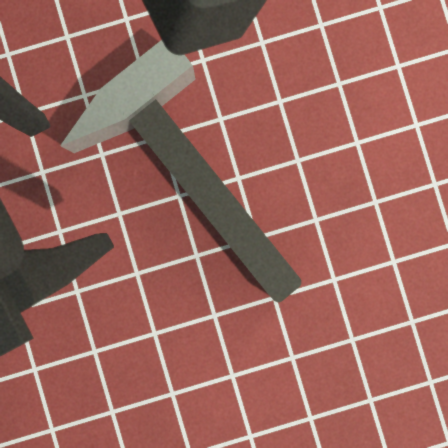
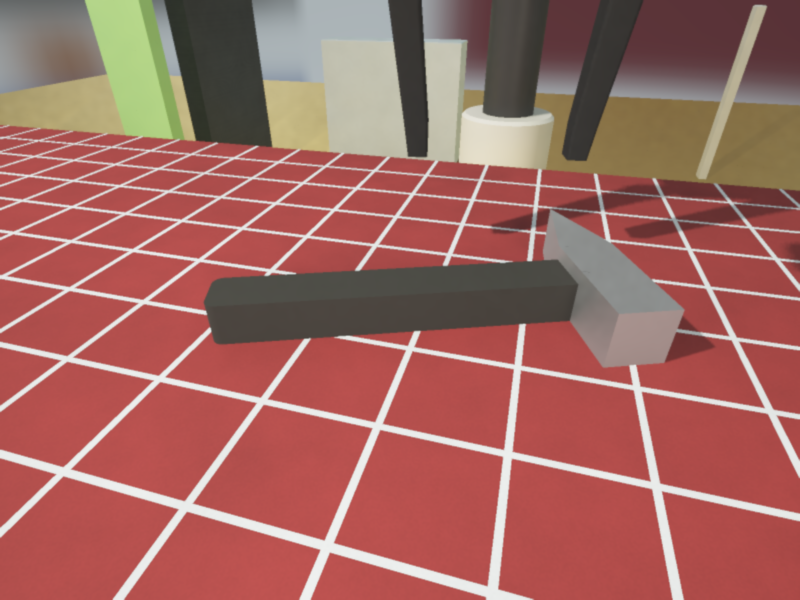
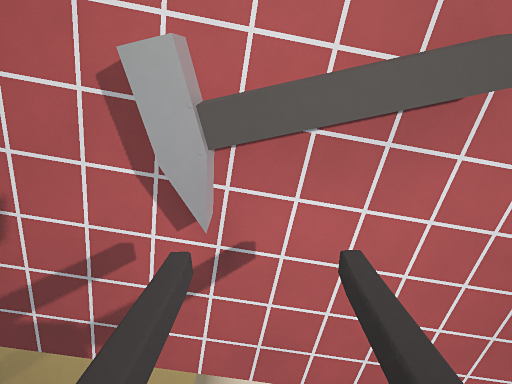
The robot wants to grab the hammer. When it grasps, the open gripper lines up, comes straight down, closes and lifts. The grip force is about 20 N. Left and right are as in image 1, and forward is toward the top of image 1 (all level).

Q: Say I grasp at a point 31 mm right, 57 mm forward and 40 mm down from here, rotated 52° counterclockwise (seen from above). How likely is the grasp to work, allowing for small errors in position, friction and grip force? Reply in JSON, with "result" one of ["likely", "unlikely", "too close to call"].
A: {"result": "likely"}
